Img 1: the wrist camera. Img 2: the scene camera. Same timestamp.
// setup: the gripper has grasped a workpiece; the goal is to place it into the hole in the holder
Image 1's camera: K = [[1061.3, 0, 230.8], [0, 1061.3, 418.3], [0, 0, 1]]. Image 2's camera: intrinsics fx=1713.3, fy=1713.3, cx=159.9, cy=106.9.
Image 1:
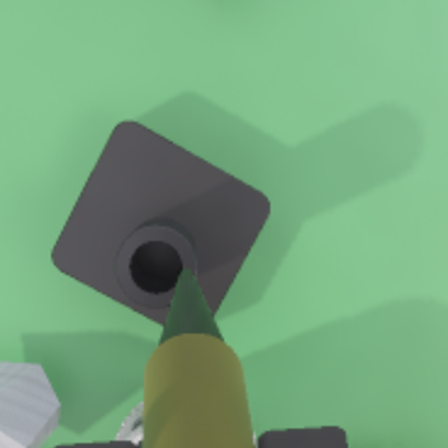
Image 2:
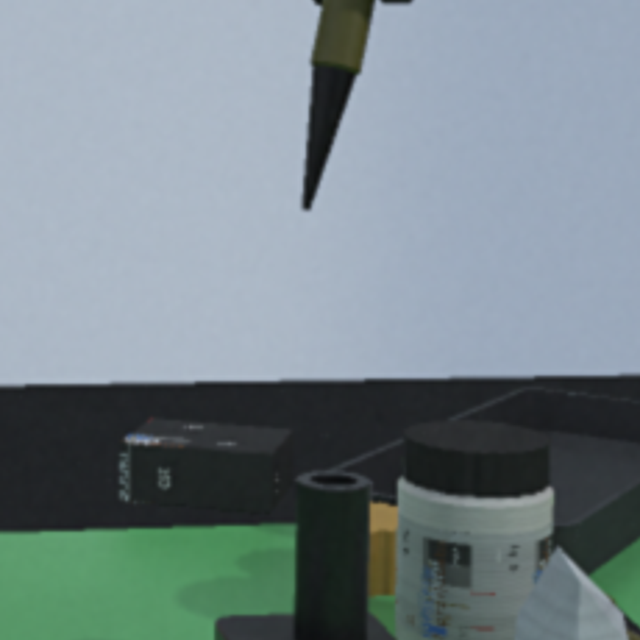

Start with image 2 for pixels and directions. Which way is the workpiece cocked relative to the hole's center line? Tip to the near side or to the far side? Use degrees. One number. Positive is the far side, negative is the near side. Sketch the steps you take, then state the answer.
If it were straight, the workpiece would be seen about 85° from end-on
It's seen about 97° from end-on
Its tail end leans 97 - 85 = 12° to the far side, so its tip points to the near side
So: -12
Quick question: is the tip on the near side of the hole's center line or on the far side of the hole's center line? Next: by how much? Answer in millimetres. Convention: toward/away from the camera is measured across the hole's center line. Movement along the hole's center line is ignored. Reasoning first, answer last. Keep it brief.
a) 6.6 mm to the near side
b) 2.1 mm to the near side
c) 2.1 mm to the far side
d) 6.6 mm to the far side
Tip at [305, 209], hole at [333, 479]
Gap along the axis ≈ 67.1 mm
Pushed straight in, it lands at [300, 476]
Its miss has a component of 2.1 px to the far side
Scale that way ≈ 0.99 px/mm
Offset = 2.1 / 0.99 = 2.1 mm
So: c
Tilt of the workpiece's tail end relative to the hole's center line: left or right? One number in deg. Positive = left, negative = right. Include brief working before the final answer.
Tip at [305, 209]
50 mm back along its center line: [345, 18]
If it were straight, that would be at [310, 9]
The difference has a component of 35.5 px right
At about 4.0 px/mm, that's 35.5 / 4.0 = 8.9 mm
Its tail end leans asin(8.9 / 50) = 10° that way, so its tip points left
So: -10
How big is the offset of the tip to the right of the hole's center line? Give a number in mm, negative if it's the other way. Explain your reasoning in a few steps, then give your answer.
Tip at [305, 209], hole at [333, 479]
Gap along the axis ≈ 67.1 mm
Pushed straight in, it lands at [300, 476]
Its miss has a component of 33.9 px left
Scale that way ≈ 4.02 px/mm
Offset = 33.9 / 4.02 = 8.4 mm
So: -8.4
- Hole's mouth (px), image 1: [156, 267]
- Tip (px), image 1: [186, 275]
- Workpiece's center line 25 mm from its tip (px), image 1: [191, 340]
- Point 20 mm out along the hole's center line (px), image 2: [335, 400]
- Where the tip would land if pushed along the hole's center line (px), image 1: [188, 246]
